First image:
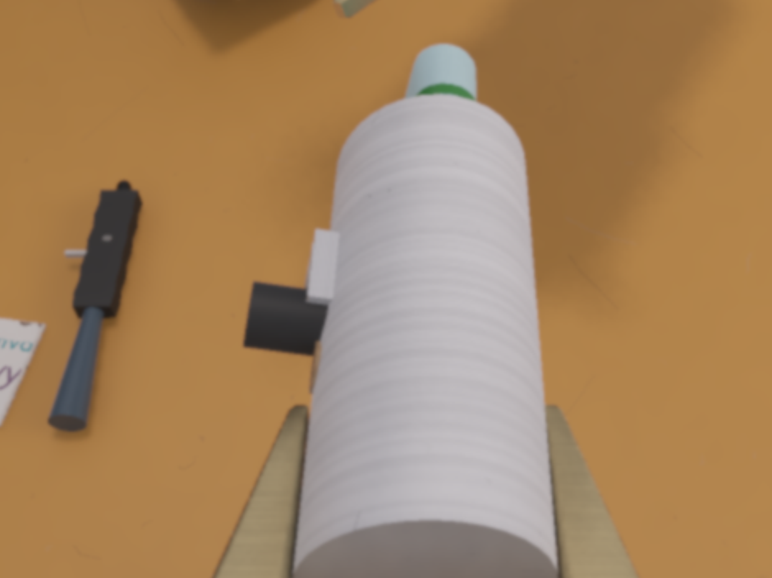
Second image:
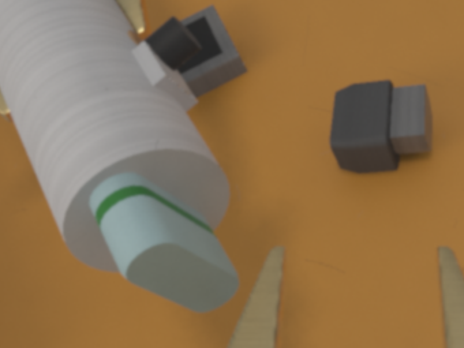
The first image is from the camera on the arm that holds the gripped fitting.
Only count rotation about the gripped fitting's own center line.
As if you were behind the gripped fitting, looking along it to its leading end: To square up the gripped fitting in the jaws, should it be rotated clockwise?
No
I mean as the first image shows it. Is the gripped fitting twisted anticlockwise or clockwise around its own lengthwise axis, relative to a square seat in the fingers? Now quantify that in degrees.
12 degrees clockwise
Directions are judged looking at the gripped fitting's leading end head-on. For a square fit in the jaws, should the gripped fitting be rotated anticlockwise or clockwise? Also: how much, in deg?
12 degrees clockwise
